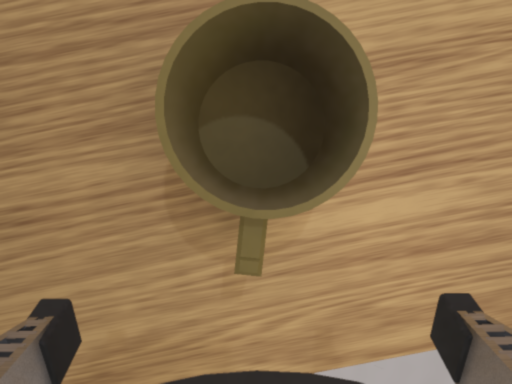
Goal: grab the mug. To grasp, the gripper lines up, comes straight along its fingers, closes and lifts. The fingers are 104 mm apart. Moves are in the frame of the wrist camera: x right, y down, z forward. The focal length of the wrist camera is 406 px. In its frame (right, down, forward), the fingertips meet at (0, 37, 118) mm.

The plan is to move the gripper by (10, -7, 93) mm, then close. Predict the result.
It's held firmly, and lifts cleanly.

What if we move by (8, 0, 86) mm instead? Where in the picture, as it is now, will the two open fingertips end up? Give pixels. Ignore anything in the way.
(168, 266) and (374, 263)

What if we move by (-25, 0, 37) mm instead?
(55, 289) and (326, 286)

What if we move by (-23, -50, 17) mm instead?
(29, 155) and (341, 151)
